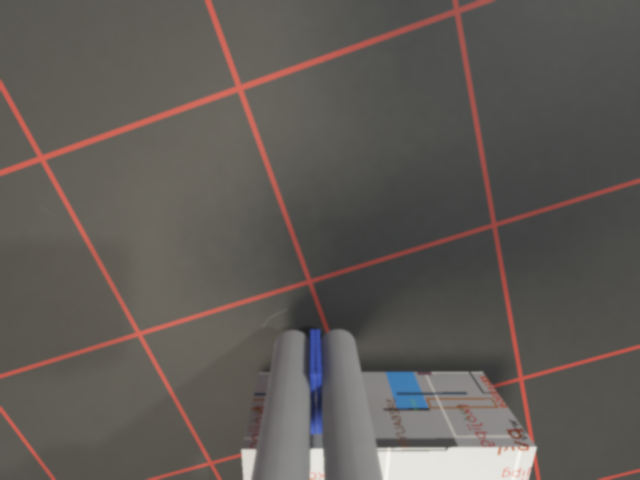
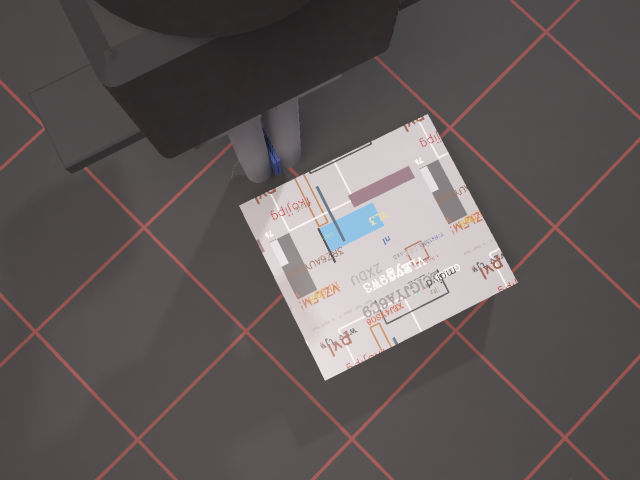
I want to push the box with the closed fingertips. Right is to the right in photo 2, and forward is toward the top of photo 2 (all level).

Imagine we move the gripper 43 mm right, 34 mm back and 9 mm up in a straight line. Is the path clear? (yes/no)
no
